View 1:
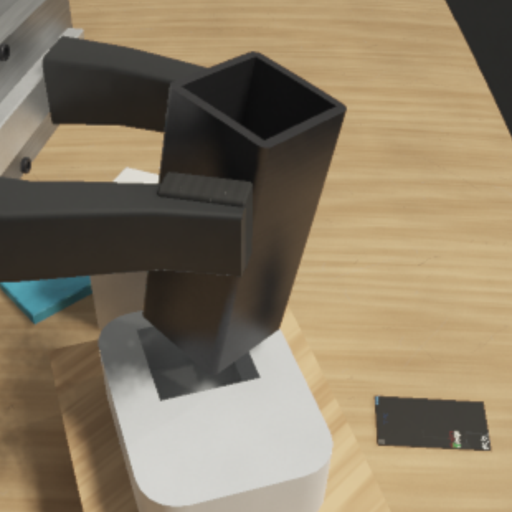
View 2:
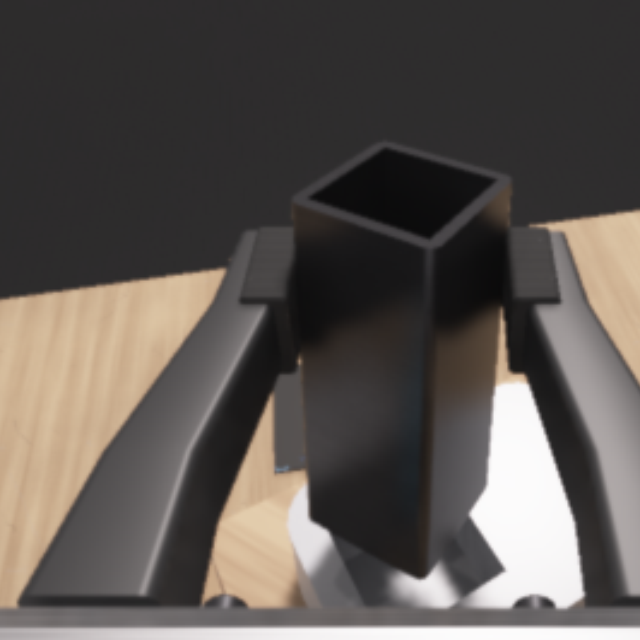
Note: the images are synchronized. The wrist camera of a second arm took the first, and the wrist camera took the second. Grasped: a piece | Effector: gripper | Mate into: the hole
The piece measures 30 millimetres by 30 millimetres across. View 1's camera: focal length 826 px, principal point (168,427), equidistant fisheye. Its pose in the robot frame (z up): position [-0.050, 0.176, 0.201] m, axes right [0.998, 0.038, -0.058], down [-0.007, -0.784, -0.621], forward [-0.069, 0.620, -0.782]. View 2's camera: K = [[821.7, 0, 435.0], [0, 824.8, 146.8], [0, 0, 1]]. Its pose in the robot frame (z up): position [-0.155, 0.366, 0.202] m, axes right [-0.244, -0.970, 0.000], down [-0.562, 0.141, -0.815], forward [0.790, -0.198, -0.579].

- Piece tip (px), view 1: (211,319)
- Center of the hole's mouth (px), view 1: (196,353)
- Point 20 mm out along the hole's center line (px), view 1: (194,304)
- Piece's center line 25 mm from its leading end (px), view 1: (225,258)
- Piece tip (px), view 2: (400,499)
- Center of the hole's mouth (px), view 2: (413,547)
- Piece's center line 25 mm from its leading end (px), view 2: (401,412)
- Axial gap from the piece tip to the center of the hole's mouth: 12.1 mm
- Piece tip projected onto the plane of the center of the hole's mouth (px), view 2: (401,529)
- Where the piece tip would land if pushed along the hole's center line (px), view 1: (212,348)
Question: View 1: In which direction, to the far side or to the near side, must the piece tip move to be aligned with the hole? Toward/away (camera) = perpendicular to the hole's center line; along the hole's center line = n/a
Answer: Near side
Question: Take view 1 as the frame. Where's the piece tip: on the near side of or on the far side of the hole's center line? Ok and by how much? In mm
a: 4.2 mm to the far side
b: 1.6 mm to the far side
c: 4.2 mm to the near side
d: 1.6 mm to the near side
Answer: b
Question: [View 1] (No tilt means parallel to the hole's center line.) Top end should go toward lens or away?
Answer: away
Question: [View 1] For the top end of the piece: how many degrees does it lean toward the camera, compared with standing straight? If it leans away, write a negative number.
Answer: +4°
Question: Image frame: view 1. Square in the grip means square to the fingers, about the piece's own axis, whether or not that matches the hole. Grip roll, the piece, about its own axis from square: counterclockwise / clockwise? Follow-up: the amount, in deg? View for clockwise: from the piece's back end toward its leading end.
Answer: 30° clockwise
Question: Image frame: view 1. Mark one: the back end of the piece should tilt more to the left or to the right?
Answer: left
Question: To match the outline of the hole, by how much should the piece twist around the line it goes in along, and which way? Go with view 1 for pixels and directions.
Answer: Clockwise, 29°.
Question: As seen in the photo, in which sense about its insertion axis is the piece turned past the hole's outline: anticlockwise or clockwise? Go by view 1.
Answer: anticlockwise
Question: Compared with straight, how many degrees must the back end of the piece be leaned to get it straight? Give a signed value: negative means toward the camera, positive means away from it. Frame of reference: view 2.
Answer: -10°
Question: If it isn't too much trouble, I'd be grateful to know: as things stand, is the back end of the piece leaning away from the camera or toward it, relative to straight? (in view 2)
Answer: Away
